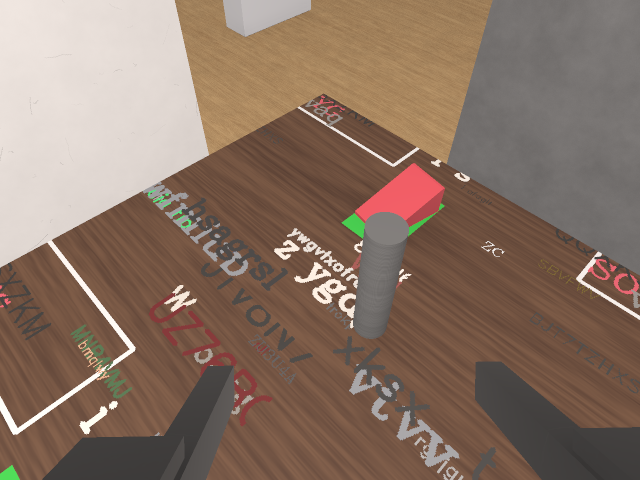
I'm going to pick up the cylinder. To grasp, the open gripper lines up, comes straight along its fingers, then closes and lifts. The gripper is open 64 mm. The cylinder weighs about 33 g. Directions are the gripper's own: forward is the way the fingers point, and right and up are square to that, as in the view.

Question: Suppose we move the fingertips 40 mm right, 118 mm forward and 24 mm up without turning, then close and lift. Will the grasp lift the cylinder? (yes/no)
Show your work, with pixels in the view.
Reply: Open fingertips: (347, 248) and (469, 246)
Their height above the table: 80 mm
Way in: clear.
The fingers overlap it by 17 mm from their tips.
Width at the pads: 22 mm
Once gripped, the pads press on it about 10° from head-on.
Weight: about 33 g
Center of mass: (377, 282)
The pads can hold that.
Answer: yes
